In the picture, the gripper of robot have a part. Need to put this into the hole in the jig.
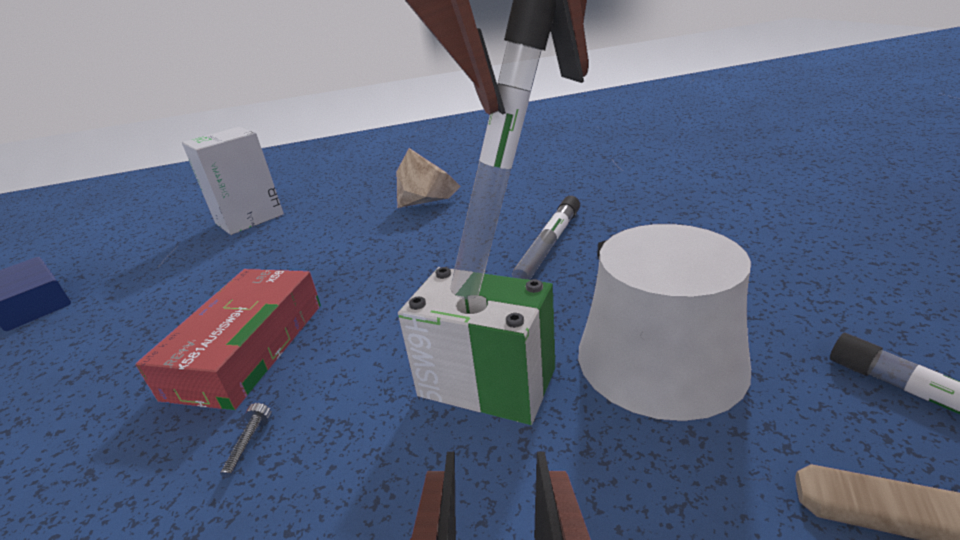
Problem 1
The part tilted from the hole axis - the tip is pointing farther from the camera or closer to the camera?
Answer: closer

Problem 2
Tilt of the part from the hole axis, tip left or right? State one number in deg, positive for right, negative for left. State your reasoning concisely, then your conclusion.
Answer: Tip at (464, 292)
50 mm back along its center line: (498, 151)
If it were straight, that would be at (443, 153)
The difference has a component of 55.6 px right
At about 3.3 px/mm, that's 55.6 / 3.3 = 16.8 mm
Its rear end leans asin(16.8 / 50) = 20° that way, so its tip points left
So: -20

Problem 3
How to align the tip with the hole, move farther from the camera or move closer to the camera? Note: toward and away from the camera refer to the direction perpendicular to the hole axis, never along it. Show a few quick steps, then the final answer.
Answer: Tip at (464, 292), hole at (472, 303)
Gap along the axis ≈ 8.3 mm
Pushed straight in, it lands at (466, 312)
Its miss has a component of 7.3 px closer to the camera
Scale that way ≈ 1.61 px/mm
Offset = 7.3 / 1.61 = 4.5 mm
So: farther

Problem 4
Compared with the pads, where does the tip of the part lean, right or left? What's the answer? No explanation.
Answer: left

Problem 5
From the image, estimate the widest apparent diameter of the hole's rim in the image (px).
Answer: 32

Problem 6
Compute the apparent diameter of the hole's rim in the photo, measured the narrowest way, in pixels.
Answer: 19

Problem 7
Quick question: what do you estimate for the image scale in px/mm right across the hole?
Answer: 2.7

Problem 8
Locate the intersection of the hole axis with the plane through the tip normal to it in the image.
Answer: (469, 284)
